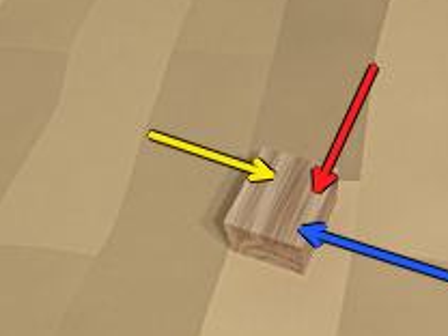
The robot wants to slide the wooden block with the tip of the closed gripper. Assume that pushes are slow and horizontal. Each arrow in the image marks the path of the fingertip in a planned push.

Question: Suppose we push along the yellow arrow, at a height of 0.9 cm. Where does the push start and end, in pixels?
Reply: From (151, 134) to (270, 175)

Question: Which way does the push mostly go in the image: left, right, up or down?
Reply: right

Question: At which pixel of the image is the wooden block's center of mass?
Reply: (283, 209)

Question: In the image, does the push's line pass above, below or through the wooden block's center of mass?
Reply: Above it

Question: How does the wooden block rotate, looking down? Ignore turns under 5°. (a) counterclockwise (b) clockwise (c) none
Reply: b
